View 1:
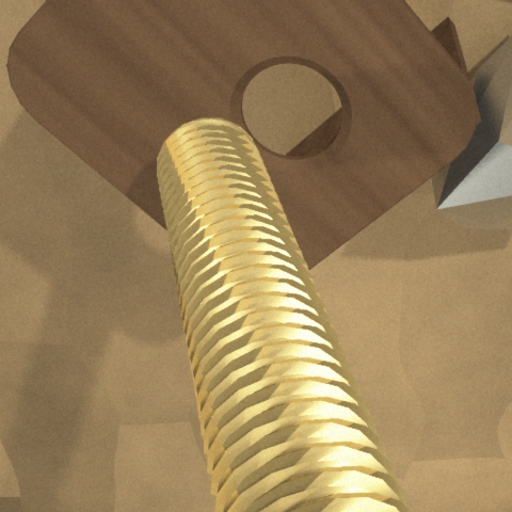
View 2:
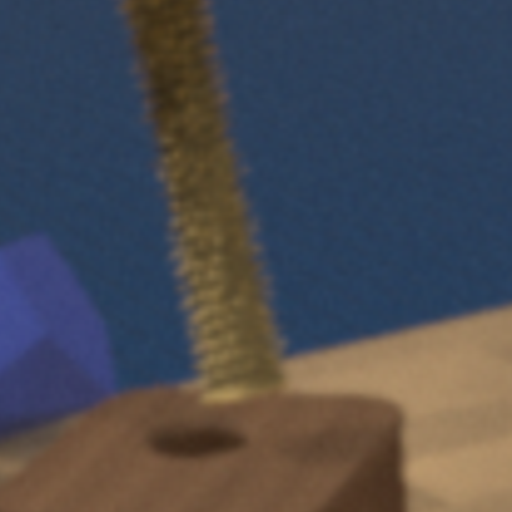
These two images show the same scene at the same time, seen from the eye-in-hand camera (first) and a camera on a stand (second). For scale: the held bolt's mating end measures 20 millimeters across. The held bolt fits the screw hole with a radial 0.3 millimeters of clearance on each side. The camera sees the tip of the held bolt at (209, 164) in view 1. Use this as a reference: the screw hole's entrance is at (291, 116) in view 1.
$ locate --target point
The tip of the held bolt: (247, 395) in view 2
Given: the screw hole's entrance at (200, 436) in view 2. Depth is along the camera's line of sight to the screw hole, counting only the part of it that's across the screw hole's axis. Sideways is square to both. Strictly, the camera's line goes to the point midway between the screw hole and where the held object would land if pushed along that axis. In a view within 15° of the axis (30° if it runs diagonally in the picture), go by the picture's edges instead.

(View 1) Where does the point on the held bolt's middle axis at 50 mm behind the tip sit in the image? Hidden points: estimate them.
(252, 313)

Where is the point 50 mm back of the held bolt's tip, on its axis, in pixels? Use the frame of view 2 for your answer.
(199, 166)

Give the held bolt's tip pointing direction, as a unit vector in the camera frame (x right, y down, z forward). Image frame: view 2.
[0.20, 0.98, 0.01]

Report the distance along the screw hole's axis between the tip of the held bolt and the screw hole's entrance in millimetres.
12.7 mm

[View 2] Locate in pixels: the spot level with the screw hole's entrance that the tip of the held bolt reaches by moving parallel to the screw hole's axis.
(252, 450)

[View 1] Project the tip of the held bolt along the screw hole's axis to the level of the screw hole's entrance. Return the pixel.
(219, 137)

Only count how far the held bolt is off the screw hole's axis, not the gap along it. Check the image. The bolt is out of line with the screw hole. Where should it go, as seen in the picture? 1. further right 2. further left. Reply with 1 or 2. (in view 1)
1

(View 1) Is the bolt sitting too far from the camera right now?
Yes

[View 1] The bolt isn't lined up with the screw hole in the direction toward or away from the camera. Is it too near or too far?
Too far

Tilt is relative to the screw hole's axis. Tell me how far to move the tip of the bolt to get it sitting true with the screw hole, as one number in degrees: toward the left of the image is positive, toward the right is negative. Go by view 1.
-15.9°

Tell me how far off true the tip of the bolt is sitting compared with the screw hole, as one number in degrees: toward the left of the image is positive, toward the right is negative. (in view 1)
15.9°
